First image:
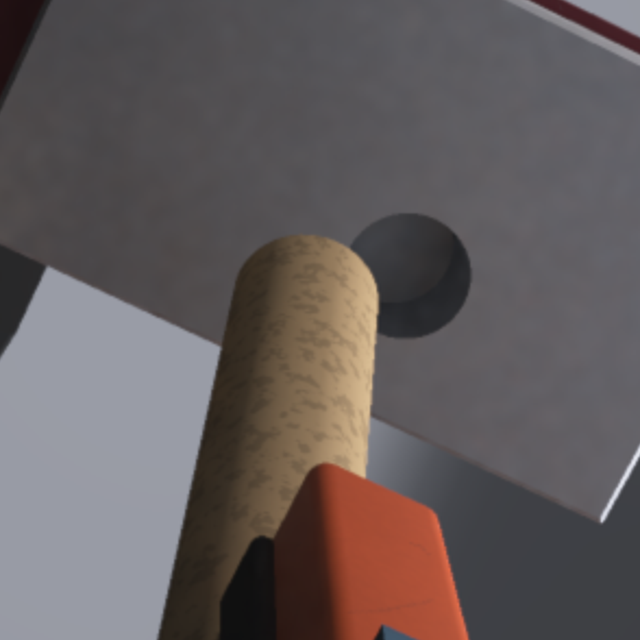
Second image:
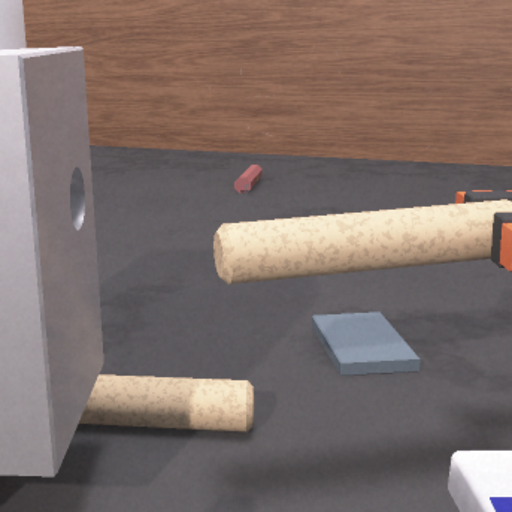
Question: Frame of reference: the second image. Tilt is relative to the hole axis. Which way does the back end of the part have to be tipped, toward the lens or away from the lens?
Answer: Toward the lens

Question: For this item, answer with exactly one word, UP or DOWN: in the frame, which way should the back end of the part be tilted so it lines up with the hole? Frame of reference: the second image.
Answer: DOWN

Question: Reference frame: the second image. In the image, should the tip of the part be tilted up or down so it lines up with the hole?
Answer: up

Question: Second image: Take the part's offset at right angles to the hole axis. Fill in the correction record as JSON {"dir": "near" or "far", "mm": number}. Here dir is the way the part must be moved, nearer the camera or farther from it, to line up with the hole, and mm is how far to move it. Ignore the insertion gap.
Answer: {"dir": "near", "mm": 5}

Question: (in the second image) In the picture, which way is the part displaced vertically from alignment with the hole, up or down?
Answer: Down
